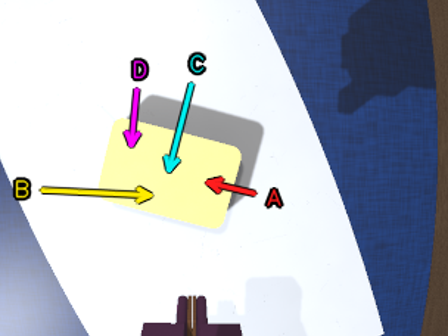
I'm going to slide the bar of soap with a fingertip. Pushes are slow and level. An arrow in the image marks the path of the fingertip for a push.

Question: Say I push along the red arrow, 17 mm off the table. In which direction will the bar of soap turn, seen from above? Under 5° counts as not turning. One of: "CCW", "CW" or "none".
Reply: none

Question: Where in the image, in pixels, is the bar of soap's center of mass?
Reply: (169, 171)

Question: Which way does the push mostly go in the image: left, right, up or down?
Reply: left

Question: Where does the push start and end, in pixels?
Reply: From (254, 193) to (208, 182)
